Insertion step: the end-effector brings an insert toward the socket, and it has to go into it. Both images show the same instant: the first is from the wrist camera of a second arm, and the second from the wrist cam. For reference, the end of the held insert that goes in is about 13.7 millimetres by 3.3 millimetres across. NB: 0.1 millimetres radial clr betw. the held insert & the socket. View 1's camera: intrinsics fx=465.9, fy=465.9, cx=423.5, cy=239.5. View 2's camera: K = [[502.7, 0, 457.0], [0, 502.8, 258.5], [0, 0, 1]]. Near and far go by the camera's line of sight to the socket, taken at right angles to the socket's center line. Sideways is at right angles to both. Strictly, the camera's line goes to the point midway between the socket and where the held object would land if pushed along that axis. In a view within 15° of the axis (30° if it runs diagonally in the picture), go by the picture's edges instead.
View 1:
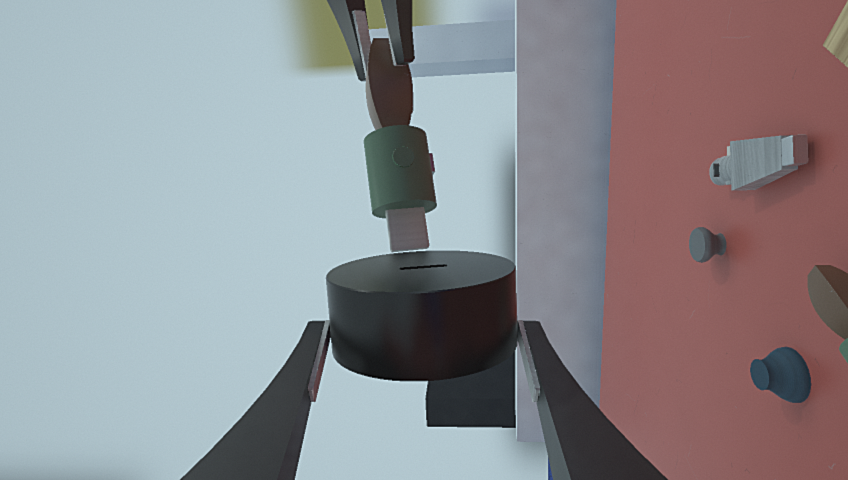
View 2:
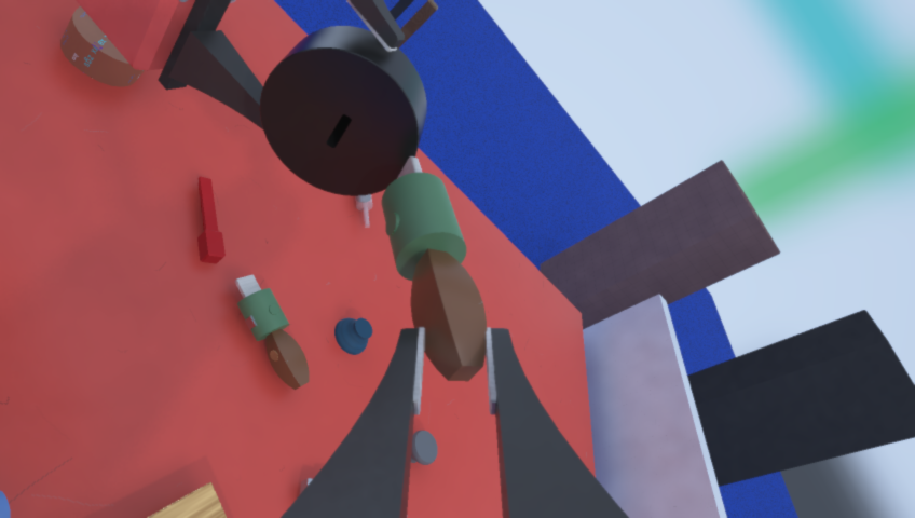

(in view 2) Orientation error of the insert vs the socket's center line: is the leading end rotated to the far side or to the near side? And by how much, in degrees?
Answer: near side, 1.0 degrees

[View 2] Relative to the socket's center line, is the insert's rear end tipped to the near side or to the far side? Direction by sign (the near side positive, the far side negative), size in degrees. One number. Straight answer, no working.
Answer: -1.0

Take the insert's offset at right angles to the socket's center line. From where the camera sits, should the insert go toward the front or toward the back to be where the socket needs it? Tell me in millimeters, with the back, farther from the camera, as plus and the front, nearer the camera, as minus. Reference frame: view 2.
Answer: -2.9 mm

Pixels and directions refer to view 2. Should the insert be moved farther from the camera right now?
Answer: No

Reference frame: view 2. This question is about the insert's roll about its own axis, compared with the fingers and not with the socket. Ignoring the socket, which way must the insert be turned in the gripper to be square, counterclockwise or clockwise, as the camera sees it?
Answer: It must be turned counterclockwise in the gripper.

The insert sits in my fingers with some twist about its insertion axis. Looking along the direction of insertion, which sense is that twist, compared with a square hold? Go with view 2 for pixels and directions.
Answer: Clockwise

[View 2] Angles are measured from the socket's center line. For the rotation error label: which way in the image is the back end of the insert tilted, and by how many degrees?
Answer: Right, 21.5°

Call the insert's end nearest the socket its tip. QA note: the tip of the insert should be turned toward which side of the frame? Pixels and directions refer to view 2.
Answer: Right

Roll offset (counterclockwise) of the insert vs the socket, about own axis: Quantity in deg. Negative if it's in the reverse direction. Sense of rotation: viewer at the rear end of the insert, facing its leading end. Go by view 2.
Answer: 5.8

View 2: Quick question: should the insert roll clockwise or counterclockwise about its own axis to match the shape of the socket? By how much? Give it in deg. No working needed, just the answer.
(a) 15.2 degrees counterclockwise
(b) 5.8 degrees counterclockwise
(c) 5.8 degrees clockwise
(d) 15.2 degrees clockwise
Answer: c
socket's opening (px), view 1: (423, 267)
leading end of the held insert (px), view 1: (410, 249)
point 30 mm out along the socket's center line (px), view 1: (417, 162)
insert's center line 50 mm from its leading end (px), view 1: (392, 117)
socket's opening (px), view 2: (338, 131)
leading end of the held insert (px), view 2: (406, 170)
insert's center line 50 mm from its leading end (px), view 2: (438, 280)
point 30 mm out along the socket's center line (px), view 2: (313, 178)
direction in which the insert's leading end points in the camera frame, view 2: [-0.25, -0.75, 0.61]
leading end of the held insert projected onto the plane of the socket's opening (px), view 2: (406, 169)
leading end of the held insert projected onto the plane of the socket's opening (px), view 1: (410, 251)

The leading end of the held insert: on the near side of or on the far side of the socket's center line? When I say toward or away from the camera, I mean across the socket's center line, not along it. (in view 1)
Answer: far side
